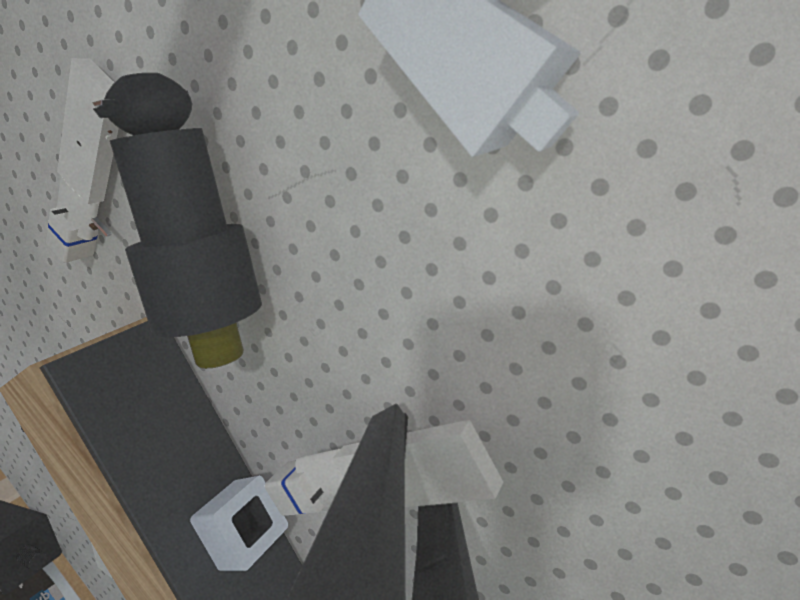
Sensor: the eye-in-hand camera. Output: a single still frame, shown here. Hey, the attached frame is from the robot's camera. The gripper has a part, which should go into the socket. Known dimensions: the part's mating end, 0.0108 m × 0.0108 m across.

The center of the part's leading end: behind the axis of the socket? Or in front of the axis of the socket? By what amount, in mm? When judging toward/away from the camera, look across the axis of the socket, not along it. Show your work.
Leading end at (285, 488), socket at (252, 521)
Gap along the axis ≈ 20.2 mm
Pushed straight in, it lands at (245, 494)
Its miss has a component of 7.4 px toward the viewer
Scale that way ≈ 2.91 px/mm
Offset = 7.4 / 2.91 = 2.5 mm
Answer: 2.5 mm in front
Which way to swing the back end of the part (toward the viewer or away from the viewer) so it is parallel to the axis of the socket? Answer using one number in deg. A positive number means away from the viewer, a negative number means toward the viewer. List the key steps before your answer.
If it were straight, the part would be seen about 36° from end-on
It's seen about 36° from end-on
Its back end leans 36 - 36 = 0°
Answer: 0
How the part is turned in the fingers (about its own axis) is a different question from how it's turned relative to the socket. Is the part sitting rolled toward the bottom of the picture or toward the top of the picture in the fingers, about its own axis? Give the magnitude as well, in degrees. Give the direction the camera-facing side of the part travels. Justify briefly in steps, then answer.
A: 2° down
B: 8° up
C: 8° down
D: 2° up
Across its leading end, its midline runs from (275, 473) to (294, 503)
Square in the fingers, that would run from (274, 474) to (295, 501)
So it's rolled about 8° toward the top of the picture
Answer: B
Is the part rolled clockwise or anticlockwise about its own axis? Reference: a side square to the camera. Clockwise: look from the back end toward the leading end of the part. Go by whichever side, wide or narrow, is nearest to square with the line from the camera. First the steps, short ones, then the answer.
Across its leading end, its midline runs from (275, 473) to (294, 503)
Square to the camera, that would run from (283, 469) to (286, 507)
So it's rolled about 33° anticlockwise
Answer: Anticlockwise
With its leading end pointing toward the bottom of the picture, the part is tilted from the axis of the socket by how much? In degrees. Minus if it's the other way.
0
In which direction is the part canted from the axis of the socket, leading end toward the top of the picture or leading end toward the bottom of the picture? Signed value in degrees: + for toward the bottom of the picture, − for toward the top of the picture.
0
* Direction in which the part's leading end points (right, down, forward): [-0.74, 0.32, 0.59]
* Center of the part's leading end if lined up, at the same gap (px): (293, 517)
